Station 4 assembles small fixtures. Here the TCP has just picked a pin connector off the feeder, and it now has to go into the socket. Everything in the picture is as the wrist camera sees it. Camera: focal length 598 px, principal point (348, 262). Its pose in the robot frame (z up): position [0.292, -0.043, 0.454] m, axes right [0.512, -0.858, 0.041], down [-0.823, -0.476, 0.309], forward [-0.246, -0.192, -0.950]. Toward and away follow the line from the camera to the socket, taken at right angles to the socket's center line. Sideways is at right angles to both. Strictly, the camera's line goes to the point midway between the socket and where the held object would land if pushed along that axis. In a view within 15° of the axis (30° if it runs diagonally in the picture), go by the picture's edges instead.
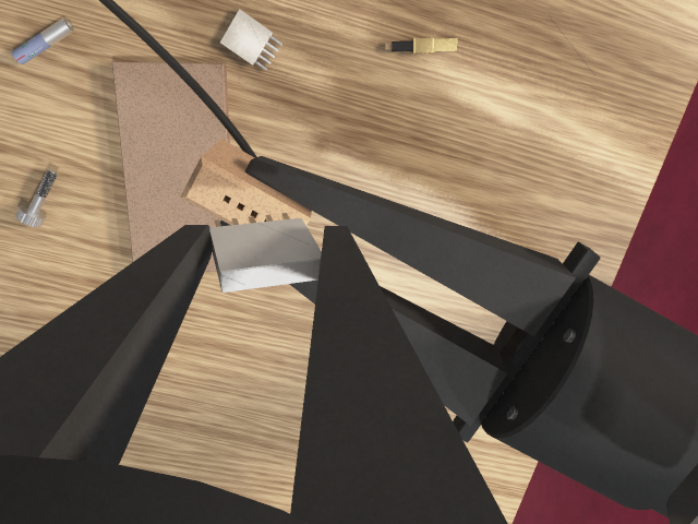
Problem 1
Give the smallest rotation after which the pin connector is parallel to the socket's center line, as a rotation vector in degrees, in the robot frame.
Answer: [-17, -2, -1]
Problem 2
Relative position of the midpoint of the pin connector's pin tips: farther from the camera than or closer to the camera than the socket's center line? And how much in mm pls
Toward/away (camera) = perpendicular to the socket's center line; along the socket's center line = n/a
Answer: 4.7 mm closer
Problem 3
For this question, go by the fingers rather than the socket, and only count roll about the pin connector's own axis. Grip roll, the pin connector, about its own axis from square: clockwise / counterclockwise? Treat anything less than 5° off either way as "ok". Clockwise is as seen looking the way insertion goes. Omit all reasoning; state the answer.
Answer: ok
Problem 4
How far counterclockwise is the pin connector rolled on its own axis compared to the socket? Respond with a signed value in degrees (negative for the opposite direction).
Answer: 31
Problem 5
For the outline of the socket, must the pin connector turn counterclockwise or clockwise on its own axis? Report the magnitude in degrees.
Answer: 31° clockwise
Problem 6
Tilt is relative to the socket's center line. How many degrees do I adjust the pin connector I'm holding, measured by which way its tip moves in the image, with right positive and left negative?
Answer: 18°
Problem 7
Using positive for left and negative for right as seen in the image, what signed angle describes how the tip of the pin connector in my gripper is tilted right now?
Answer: 18°
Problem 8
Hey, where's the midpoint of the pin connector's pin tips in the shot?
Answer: (251, 218)
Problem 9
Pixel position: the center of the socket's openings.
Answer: (253, 214)
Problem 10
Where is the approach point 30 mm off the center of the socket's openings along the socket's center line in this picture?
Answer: (240, 242)
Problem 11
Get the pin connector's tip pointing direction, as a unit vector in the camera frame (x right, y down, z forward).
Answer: [-0.30, -0.45, 0.84]
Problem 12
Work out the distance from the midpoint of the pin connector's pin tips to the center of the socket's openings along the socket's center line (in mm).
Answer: 20.1
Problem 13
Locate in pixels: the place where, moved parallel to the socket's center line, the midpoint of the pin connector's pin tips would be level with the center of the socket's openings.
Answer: (258, 202)
